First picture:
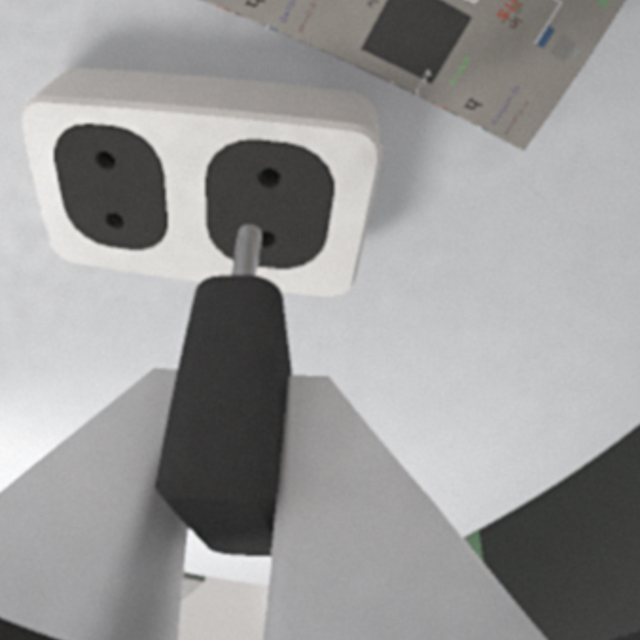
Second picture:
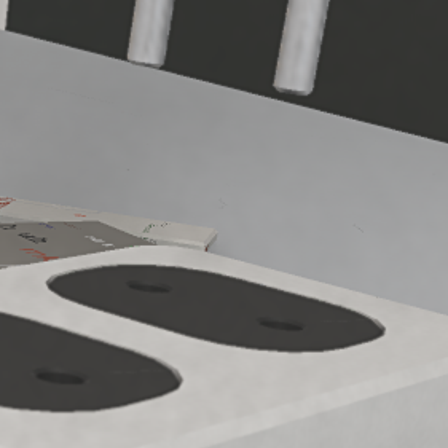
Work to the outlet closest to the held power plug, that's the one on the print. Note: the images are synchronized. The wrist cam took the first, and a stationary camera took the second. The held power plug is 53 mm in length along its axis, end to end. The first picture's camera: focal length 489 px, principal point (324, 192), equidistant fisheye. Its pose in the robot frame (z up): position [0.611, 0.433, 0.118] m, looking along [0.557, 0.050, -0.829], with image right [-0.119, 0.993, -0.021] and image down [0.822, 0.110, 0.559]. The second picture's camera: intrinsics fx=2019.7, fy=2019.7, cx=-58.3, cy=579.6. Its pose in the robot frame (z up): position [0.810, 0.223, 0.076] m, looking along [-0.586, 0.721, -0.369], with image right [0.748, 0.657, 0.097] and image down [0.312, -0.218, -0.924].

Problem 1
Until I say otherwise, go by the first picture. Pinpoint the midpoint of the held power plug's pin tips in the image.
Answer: (255, 268)

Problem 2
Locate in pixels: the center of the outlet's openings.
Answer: (267, 210)

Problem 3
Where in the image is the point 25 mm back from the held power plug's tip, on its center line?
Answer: (244, 370)

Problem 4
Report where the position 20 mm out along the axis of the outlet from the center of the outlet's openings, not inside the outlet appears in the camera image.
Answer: (257, 264)

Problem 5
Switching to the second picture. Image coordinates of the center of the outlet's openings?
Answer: (213, 304)

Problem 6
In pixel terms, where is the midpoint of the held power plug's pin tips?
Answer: (217, 78)

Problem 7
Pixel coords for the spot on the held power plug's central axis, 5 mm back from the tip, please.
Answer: (224, 34)

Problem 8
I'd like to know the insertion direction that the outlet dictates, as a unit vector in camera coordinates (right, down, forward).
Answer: [-0.10, 0.92, 0.37]

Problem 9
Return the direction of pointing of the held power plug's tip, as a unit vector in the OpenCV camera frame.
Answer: [-0.13, 0.93, 0.33]

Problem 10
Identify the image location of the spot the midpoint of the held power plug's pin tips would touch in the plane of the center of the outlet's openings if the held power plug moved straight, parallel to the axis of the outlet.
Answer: (185, 296)

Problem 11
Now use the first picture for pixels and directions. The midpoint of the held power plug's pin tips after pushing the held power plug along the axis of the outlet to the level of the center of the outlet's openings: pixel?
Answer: (269, 196)

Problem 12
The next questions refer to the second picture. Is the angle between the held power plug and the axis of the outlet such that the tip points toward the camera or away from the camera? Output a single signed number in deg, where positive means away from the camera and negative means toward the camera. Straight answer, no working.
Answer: -2

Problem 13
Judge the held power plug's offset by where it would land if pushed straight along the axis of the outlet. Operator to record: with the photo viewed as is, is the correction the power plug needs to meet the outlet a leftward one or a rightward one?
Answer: Rightward

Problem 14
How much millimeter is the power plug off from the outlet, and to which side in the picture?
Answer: 3 mm to the left

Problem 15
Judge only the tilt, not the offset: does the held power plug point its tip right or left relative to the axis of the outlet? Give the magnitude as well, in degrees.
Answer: left, 1 degree

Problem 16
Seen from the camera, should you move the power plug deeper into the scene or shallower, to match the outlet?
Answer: Shallower

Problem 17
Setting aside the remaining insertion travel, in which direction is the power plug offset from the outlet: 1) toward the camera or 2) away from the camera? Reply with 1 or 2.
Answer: 2

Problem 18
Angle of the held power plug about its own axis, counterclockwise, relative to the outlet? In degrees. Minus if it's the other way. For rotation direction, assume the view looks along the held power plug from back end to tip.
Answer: 8

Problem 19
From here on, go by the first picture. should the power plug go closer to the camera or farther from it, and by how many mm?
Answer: farther from the camera, 4 mm

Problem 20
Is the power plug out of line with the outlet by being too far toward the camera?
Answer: Yes

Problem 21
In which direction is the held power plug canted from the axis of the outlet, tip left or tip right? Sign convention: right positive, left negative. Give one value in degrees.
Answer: -3
